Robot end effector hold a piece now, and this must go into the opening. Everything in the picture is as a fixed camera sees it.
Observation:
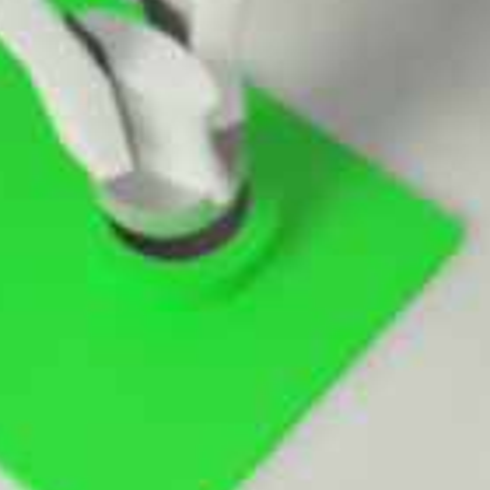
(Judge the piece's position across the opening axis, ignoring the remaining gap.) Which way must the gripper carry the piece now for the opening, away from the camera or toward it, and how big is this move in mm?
Away from the camera, 5 mm.
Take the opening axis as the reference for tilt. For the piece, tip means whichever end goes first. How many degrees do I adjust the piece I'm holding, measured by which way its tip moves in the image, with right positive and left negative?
-3°
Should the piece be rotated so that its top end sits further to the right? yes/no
yes
